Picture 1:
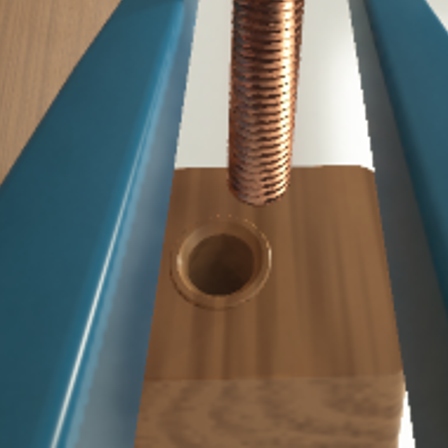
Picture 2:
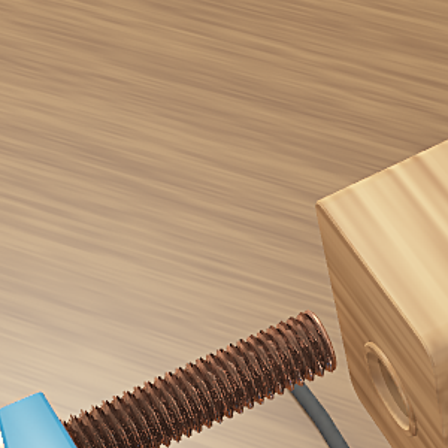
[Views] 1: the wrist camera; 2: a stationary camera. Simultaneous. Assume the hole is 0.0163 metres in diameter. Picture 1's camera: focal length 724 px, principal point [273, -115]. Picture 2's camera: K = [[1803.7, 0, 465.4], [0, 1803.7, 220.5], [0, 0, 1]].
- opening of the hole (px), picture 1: [220, 258]
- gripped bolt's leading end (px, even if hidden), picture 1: [258, 181]
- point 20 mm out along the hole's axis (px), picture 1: [217, 198]
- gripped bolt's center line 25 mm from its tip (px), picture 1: [262, 106]
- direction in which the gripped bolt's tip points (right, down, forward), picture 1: [-0.05, 0.89, 0.44]
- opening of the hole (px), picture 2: [387, 390]
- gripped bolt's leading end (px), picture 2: [322, 339]
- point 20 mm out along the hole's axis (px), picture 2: [311, 429]
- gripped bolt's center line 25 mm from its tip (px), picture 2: [223, 384]
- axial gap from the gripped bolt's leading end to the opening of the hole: 8 mm
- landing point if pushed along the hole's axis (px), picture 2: [353, 324]
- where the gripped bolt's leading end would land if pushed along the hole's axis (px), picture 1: [258, 204]
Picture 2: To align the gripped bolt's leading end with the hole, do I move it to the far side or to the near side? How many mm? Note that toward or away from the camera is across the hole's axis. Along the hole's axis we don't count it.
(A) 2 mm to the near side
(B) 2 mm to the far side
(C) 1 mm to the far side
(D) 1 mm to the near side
A
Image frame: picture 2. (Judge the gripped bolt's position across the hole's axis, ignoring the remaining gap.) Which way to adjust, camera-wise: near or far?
Near.
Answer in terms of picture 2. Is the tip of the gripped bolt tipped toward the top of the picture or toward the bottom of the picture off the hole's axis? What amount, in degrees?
2 deg down
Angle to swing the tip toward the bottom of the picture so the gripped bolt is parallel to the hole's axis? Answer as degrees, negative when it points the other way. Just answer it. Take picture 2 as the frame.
-2
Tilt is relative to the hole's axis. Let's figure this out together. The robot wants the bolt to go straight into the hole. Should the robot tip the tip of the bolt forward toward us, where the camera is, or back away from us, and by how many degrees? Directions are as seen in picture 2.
Forward toward us, 2 degrees.
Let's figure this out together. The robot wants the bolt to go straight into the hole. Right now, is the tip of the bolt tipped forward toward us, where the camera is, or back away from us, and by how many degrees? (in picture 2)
Back away from us, 2 degrees.
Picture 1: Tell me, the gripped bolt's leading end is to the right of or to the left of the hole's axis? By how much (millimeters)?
10 mm right
